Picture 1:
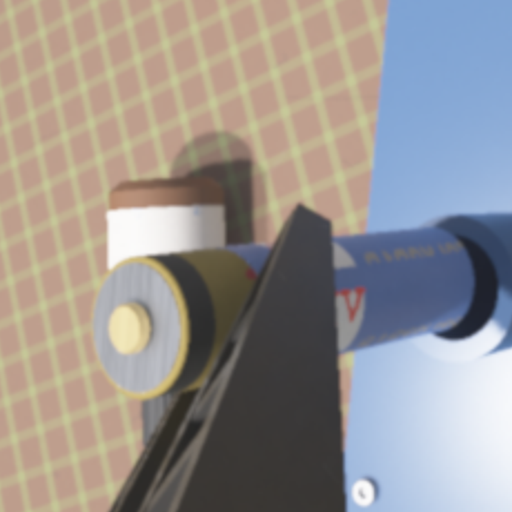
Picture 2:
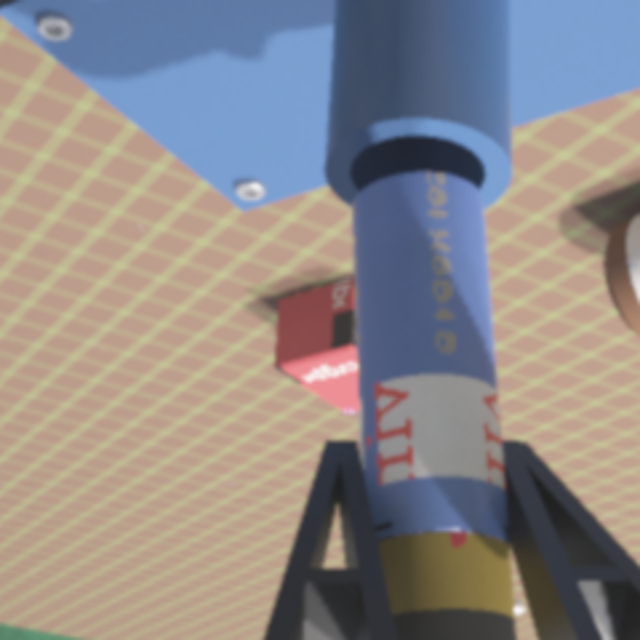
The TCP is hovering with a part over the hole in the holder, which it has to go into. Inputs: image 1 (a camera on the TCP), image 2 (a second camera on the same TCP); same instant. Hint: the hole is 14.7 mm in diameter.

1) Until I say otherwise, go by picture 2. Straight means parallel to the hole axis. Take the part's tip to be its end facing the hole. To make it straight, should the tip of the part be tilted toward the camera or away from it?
The tip should be tilted 3° away from the camera.
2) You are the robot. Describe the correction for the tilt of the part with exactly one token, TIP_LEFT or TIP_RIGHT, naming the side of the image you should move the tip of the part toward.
TIP_RIGHT
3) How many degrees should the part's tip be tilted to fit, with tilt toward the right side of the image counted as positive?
4°
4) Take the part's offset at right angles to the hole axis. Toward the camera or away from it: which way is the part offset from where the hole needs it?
Away
